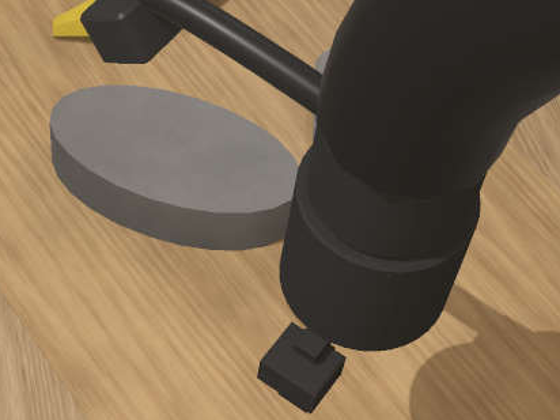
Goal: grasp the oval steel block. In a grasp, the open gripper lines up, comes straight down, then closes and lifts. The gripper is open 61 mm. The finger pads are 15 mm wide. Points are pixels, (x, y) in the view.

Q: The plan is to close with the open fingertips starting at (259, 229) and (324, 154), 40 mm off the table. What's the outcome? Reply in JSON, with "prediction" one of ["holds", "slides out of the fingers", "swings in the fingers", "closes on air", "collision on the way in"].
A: {"prediction": "closes on air"}
